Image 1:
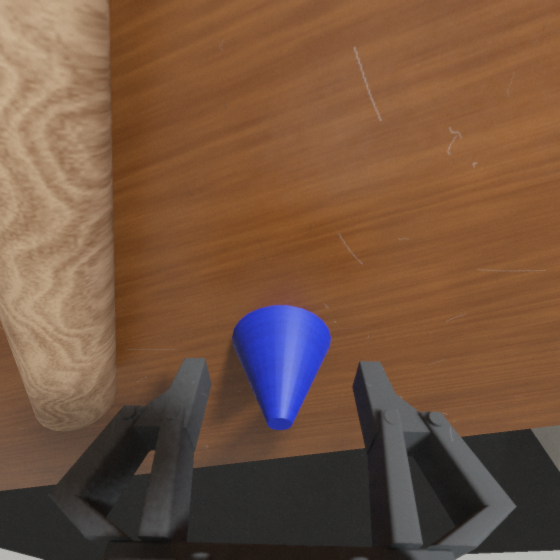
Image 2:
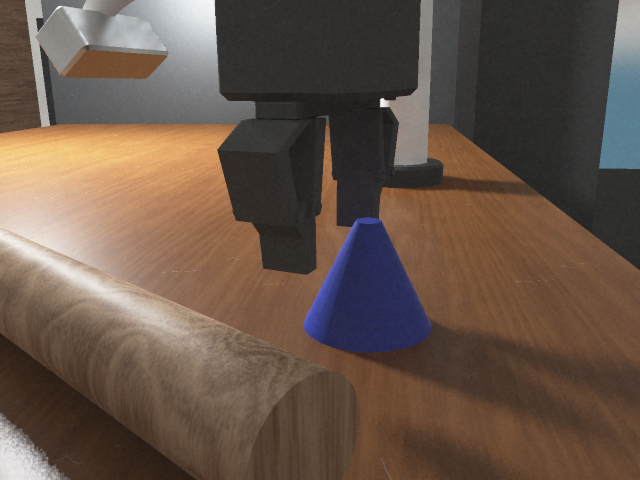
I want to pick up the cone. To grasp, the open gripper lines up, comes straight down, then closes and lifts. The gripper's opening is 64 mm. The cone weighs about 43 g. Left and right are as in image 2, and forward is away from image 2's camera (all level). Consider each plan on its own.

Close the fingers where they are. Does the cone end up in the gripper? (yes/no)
no

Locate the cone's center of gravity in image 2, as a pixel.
(367, 293)

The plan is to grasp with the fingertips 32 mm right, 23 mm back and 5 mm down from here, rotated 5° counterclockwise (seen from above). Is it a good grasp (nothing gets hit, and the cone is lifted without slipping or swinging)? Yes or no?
No

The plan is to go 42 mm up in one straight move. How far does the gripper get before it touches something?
All the way

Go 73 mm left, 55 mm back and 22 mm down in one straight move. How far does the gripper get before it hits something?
About 40 mm
